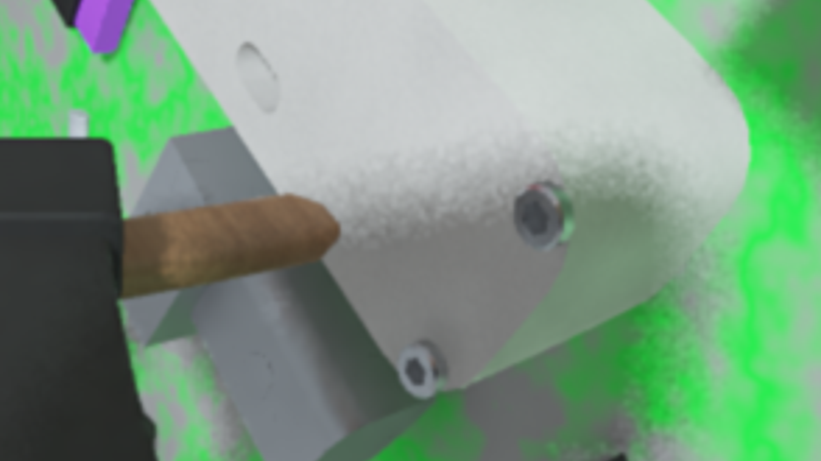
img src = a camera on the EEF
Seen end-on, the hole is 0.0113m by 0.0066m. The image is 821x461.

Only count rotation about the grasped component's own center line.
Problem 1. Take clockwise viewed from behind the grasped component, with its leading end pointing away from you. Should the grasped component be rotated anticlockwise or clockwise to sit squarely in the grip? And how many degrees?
anticlockwise, 16°
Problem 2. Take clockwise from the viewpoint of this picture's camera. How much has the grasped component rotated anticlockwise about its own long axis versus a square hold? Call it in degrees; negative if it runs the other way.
-16
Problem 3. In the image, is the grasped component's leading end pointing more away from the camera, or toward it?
away
